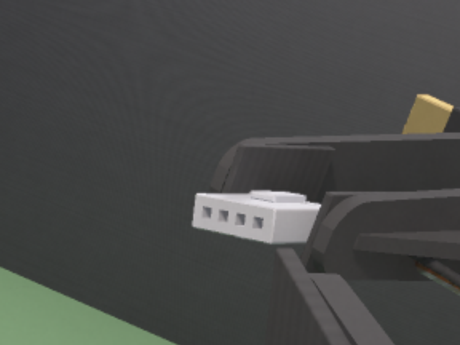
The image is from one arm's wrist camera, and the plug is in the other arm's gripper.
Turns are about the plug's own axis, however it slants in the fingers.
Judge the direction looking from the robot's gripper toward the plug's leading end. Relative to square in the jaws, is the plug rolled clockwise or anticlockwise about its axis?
clockwise
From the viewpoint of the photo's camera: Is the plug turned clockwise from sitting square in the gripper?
no
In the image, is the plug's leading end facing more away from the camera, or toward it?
toward
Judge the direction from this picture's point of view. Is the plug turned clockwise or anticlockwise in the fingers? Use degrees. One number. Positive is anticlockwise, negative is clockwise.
16.9
